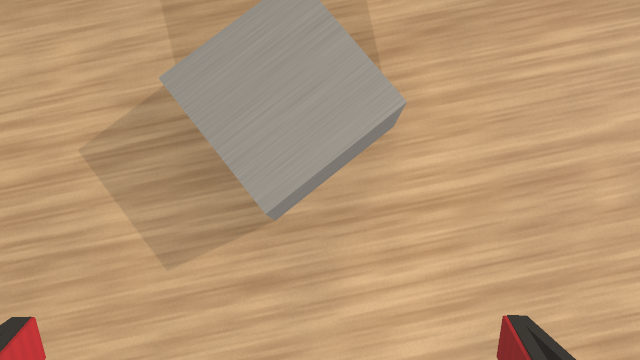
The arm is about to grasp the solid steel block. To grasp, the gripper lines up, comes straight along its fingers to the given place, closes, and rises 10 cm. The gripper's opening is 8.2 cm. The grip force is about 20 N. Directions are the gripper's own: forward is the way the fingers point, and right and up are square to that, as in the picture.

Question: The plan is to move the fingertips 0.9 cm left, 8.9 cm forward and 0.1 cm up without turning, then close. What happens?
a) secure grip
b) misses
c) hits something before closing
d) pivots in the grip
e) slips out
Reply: e
